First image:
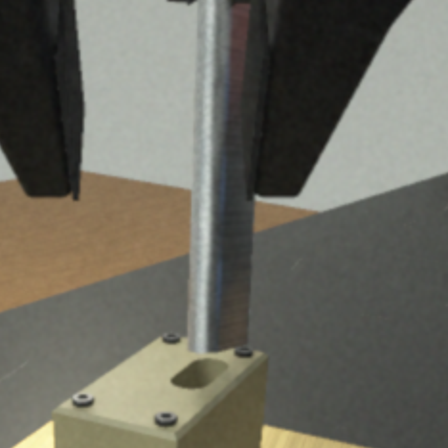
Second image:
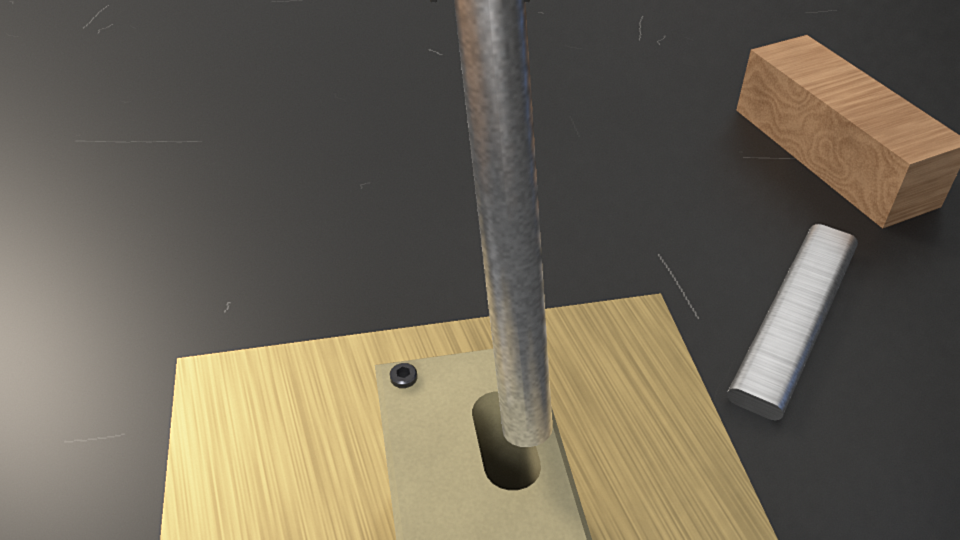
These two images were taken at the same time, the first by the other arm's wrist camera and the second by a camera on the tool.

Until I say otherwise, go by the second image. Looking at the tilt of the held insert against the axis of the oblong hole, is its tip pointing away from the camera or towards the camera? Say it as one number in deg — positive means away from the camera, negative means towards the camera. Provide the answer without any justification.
-7

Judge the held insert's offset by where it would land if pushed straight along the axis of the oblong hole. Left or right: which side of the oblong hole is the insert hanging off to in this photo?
right

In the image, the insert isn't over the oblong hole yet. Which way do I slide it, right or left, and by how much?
Left, 4 mm

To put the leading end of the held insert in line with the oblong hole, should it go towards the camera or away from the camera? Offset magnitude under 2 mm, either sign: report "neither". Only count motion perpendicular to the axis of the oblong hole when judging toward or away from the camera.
Towards

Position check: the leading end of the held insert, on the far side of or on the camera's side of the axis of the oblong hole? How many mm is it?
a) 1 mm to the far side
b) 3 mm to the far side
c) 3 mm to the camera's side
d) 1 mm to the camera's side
b

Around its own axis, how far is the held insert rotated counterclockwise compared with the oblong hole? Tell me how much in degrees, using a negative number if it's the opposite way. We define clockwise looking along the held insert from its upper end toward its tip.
-10

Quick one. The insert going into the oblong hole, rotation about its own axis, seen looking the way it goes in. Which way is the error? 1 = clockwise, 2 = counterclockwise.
1

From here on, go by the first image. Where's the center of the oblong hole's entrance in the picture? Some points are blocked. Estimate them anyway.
(200, 373)

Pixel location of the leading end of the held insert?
(217, 346)

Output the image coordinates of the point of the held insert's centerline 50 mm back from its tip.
(226, 141)

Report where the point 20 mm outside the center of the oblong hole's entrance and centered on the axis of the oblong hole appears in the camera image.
(203, 299)

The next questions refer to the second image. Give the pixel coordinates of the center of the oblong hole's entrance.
(505, 438)

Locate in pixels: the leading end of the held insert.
(526, 403)

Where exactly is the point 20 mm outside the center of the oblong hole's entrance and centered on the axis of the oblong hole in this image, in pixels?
(507, 370)

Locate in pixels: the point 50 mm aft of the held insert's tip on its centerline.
(505, 167)

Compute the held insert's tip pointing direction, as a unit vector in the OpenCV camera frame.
[0.09, 0.81, 0.58]

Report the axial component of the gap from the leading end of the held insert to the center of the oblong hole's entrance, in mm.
8 mm

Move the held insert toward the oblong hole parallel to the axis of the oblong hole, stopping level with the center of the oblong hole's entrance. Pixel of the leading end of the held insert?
(524, 428)

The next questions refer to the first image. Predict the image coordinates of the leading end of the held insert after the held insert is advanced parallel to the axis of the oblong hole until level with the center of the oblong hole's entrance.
(216, 374)

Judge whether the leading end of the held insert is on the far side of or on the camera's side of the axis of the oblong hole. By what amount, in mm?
0 mm
